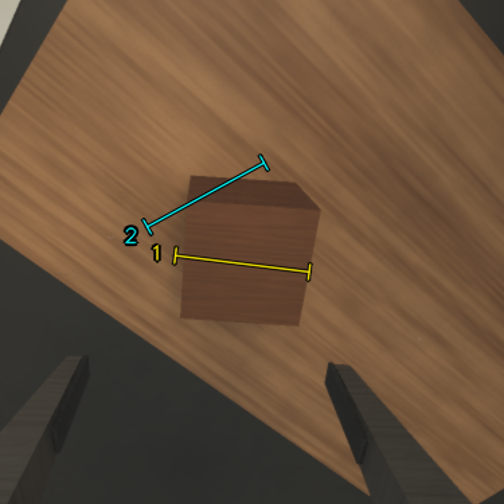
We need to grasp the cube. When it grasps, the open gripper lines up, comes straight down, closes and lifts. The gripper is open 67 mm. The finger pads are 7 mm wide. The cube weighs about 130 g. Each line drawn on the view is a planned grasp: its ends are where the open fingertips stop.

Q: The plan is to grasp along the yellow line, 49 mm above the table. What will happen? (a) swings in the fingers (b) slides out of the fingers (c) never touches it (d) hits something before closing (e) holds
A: e
